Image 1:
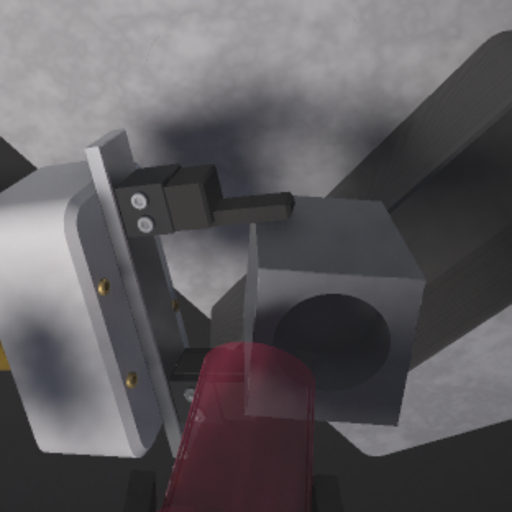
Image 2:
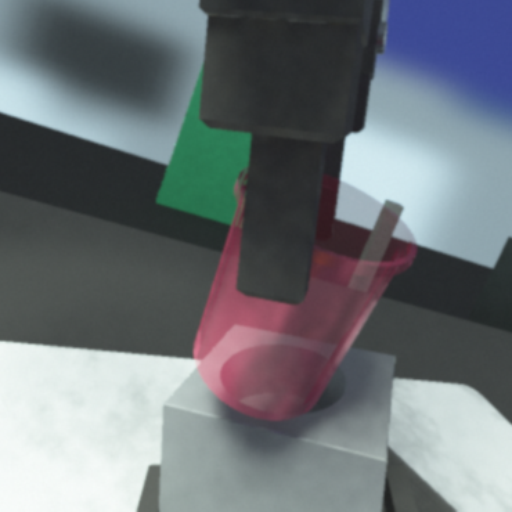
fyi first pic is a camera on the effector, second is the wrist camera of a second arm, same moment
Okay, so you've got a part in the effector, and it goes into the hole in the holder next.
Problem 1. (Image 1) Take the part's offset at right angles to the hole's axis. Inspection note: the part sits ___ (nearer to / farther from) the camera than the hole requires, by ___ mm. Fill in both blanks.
Nearer to, 5.0 mm
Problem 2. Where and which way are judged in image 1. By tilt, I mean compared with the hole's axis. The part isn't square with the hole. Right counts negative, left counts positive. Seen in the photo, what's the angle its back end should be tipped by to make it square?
-13°
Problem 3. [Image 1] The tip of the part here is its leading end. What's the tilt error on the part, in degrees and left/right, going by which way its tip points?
13° right
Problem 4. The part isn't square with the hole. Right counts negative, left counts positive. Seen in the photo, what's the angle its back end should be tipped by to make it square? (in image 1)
-13°
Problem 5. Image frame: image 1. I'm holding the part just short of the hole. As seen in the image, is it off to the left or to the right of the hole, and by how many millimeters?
To the left, 19.9 mm
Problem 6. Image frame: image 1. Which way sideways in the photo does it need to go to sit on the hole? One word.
right
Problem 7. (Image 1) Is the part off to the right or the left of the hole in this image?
The left
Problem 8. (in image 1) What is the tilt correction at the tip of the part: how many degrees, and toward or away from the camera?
17° away from the camera
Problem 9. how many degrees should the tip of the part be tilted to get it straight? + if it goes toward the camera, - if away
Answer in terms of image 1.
-17°
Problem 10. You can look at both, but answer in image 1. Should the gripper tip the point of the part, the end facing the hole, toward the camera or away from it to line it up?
Away from it
